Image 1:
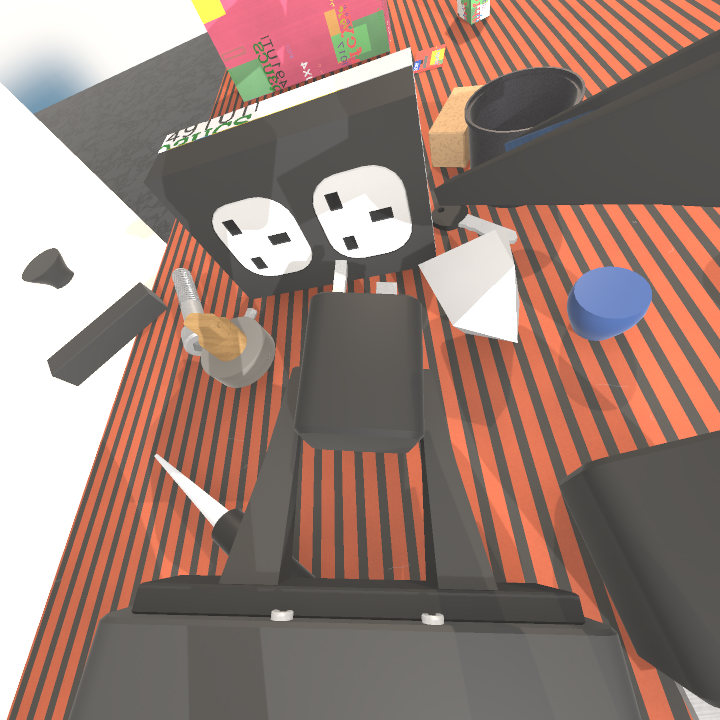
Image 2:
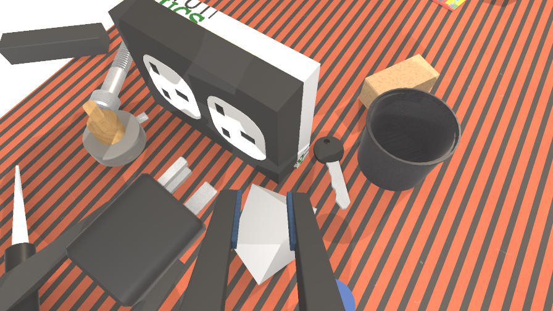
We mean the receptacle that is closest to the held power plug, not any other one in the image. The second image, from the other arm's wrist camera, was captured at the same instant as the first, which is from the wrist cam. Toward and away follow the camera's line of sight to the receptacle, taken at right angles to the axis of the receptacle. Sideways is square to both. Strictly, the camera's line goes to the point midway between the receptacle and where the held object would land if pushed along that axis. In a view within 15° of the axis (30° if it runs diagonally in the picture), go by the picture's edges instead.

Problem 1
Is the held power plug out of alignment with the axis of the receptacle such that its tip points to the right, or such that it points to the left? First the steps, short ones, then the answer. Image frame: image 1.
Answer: Tip at (367, 283)
50 mm back along its center line: (361, 406)
If it were straight, that would be at (366, 402)
The difference has a component of 5.1 px to the left
At about 3.01 px/mm, that's 5.1 / 3.01 = 1.7 mm
Its back end leans asin(1.7 / 50) = 2° that way, so its tip points to the right
Answer: right
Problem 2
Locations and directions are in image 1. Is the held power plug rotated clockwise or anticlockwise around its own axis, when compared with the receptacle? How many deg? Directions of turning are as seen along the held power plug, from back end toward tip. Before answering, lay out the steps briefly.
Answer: Across its tip, its midline runs from (338, 282) to (396, 284)
Matched to the receptacle, that would run from (340, 287) to (396, 279)
So it's rolled about 16° clockwise
Answer: clockwise, 16 degrees
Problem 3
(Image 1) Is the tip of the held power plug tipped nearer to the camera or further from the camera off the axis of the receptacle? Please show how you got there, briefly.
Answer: If it were straight, the held power plug would be seen about 49° from end-on
It's seen about 55° from end-on
Its back end leans 55 - 49 = 6° further from the camera, so its tip points nearer to the camera
Answer: nearer
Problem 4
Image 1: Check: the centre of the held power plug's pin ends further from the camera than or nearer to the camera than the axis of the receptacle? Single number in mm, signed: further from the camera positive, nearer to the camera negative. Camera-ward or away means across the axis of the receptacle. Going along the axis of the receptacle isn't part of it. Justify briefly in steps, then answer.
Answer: Image 1: tip at (367, 283), receptacle at (364, 218)
Image 2: tip at (201, 177), receptacle at (236, 130)
Let g be the gap along the axis, d the offset away from image 1's camera, and s the offset to the right in image 1
s ≈ 1.8 mm
In image 1 it looks 23.6 mm out along the axis: 0.63 g + 0.78 d - 0.01 s = 23.6
In image 2 it looks 29.9 mm out along the axis: 0.93 g + 0.35 d - 0.06 s = 29.9
Solving: g = 30.0 mm, d = 6.1 mm
Answer: 6.1
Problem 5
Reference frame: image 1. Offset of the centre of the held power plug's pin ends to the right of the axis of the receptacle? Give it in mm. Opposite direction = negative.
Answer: 1.8
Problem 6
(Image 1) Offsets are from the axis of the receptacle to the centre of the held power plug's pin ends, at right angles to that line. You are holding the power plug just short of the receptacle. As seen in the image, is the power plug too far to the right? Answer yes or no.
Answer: Yes
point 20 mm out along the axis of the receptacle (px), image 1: (363, 253)
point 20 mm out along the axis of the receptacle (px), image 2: (211, 157)
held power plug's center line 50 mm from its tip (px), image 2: (127, 254)
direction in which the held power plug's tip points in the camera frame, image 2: [0.64, -0.72, 0.28]
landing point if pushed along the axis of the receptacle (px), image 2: (238, 137)
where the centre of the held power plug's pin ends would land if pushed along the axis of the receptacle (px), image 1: (368, 231)
